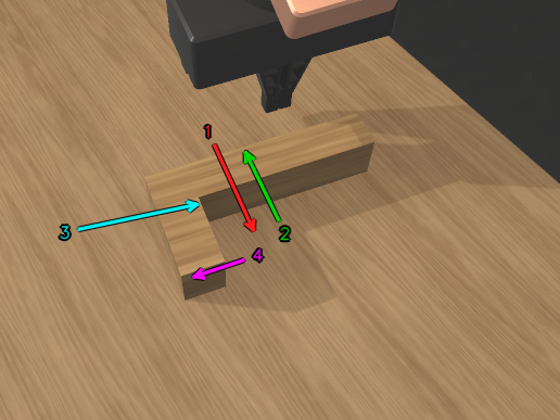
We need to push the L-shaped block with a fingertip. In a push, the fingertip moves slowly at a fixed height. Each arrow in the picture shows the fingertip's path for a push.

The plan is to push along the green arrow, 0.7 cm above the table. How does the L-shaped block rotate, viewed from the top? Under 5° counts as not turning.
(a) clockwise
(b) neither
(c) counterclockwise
c
